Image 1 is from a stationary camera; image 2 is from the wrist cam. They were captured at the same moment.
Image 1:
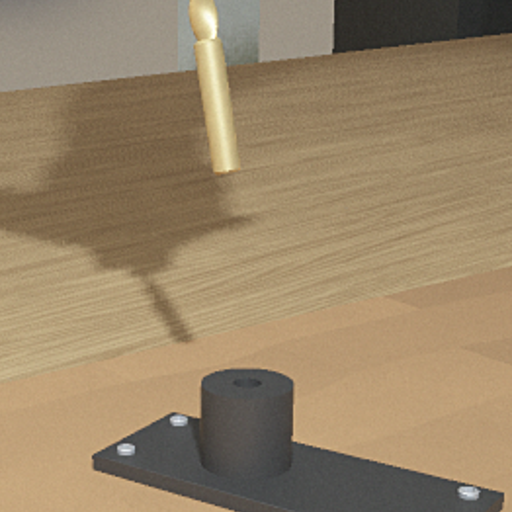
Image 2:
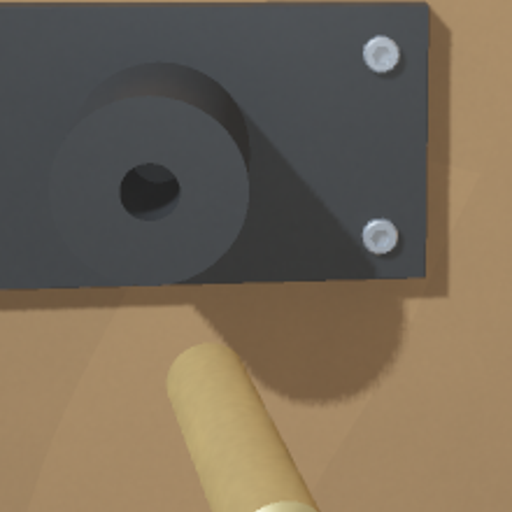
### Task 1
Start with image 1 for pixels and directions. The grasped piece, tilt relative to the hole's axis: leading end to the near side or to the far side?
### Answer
Near side
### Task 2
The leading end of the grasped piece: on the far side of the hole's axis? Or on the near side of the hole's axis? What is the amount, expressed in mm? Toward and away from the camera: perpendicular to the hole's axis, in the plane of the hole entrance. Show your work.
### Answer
Image 1: leading end at (227, 172), hole at (247, 383)
Image 2: leading end at (205, 377), hole at (149, 192)
Let g be the gap along the axis, d the offset away from image 1's camera, and s the offset to the right in image 1
s ≈ -4.8 mm
In image 1 it looks 44.0 mm out along the axis: 0.94 g + 0.34 d = 44.0
In image 2 it looks 7.1 mm across the axis (right is positive): 0.71 d - 0.71 s = 7.1
Solving: g = 44.9 mm, d = 5.2 mm
Final answer: 5.2 mm to the far side
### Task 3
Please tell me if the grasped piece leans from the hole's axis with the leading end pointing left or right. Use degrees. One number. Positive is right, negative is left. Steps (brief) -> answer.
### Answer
Leading end at (227, 172)
30 mm back along its center line: (205, 26)
If it were straight, that would be at (229, 23)
The difference has a component of 24.5 px left
At about 4.97 px/mm, that's 24.5 / 4.97 = 4.9 mm
Its rear end leans asin(4.9 / 30) = 9° that way, so its leading end points right
Final answer: 9
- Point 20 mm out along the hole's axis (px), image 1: (248, 294)
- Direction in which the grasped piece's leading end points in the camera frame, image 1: [0.18, 0.96, 0.20]
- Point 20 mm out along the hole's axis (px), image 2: (135, 252)
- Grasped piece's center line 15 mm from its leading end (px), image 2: (243, 463)
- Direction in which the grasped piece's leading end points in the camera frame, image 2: [-0.32, -0.18, 0.93]
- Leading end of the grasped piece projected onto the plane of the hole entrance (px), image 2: (218, 209)
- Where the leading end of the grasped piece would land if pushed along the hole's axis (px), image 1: (225, 374)
